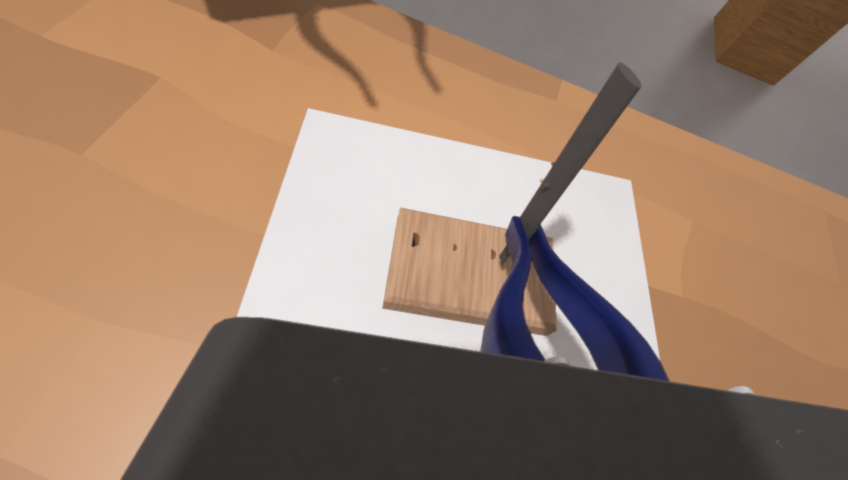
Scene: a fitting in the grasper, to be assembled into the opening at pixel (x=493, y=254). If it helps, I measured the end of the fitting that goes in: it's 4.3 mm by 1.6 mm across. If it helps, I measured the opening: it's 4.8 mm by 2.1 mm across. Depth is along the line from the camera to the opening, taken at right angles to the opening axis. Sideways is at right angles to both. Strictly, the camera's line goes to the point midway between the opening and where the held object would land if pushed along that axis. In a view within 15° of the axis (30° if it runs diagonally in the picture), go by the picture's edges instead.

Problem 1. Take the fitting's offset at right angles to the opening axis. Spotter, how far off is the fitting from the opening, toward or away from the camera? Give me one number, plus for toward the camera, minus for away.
+4.8 mm

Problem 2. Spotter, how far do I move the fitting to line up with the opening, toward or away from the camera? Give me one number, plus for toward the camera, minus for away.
-4.8 mm

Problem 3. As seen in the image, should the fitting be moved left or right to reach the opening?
Left

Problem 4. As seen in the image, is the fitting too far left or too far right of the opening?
Too far right

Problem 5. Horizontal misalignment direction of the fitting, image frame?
right

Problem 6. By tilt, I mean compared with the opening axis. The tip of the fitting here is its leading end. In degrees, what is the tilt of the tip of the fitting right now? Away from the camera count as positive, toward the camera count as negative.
-7°

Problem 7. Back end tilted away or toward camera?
away

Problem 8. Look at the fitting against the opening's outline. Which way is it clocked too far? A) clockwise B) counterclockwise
B

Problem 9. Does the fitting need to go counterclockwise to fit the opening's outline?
No

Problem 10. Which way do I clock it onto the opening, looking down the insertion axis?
Clockwise
